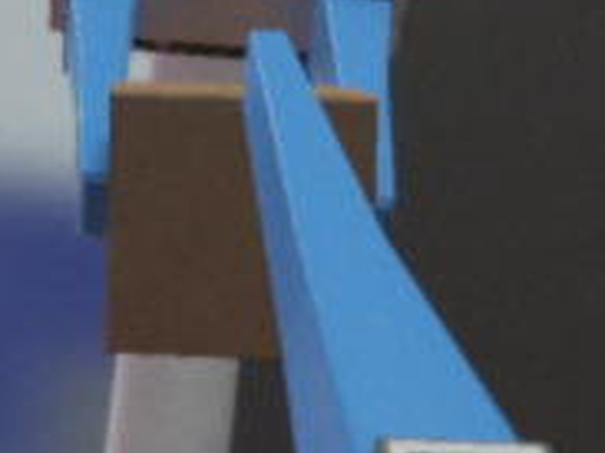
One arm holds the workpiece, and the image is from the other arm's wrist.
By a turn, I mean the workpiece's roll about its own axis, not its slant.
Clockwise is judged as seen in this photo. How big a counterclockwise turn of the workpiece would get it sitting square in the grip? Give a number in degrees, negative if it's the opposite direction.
-3
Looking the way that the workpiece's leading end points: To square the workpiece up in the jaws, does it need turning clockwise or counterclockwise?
Counterclockwise
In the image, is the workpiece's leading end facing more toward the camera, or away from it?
Toward
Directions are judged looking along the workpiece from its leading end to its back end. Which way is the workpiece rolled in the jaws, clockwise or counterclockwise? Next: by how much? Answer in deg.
Counterclockwise, 3°
